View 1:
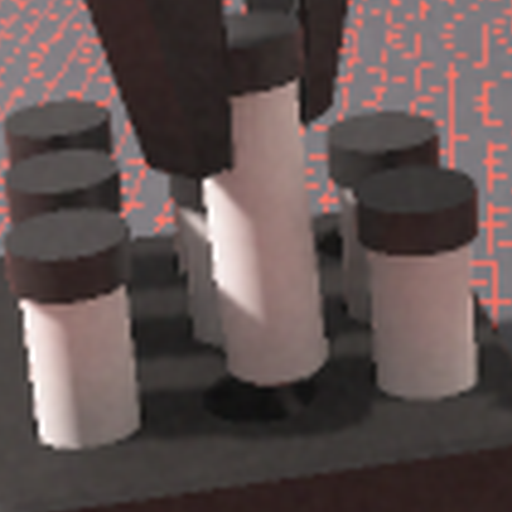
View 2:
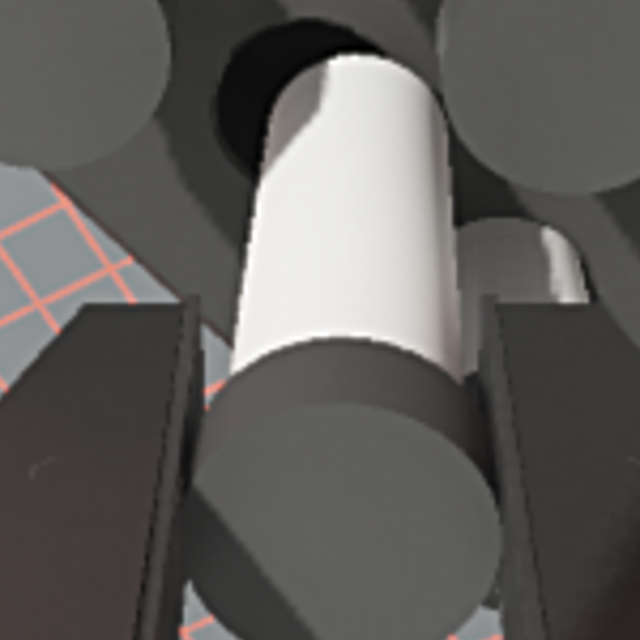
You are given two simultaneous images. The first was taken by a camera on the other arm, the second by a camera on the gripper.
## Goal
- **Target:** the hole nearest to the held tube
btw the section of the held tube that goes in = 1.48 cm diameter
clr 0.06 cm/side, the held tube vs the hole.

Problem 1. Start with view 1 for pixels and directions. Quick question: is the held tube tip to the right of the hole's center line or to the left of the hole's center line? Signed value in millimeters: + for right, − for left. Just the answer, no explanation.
+3.1

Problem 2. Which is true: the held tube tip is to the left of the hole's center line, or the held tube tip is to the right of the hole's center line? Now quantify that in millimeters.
right, 3.1 mm

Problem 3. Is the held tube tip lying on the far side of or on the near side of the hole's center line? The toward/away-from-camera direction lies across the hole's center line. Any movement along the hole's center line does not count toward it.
far side

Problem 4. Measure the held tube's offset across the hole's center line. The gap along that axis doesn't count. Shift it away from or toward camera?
Toward

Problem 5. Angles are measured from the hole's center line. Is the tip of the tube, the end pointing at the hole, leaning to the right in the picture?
Yes

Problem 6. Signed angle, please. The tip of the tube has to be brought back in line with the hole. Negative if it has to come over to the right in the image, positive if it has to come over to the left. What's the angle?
2°
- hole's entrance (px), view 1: (259, 394)
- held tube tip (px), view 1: (277, 365)
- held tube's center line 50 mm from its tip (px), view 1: (238, 44)
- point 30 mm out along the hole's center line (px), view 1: (242, 205)
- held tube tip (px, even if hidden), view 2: (357, 133)
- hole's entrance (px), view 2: (309, 109)
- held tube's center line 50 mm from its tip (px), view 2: (340, 516)
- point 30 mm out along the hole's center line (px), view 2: (295, 302)
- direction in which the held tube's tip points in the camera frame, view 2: [0.03, -0.33, 0.94]
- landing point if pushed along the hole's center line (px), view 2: (358, 117)
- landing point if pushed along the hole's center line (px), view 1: (279, 383)

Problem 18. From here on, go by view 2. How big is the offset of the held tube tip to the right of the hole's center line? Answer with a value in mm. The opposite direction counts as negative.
+4.2

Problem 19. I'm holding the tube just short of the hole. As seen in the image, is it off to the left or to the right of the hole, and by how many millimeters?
To the right, 4.2 mm
